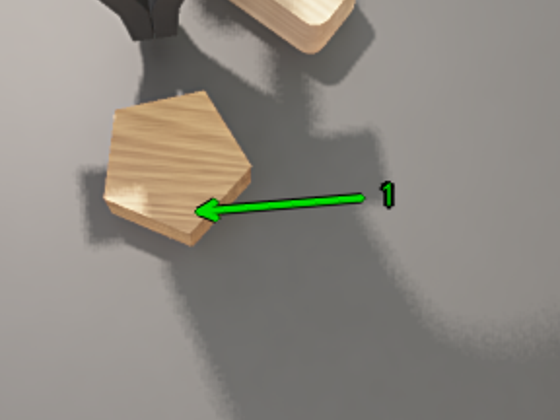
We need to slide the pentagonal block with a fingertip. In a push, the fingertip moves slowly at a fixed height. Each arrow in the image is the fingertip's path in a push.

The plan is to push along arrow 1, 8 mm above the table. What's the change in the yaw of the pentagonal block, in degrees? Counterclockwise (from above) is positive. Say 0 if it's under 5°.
-24
